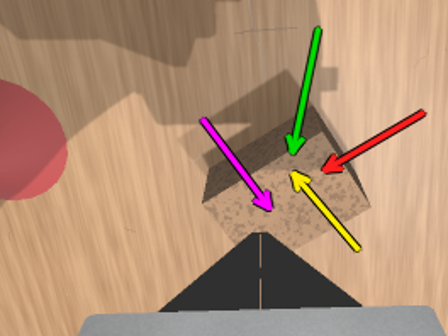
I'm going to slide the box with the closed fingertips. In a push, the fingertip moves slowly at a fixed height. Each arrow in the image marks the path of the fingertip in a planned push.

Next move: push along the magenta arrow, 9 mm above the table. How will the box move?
It slides, and turns counterclockwise by about 35° (seen from above).
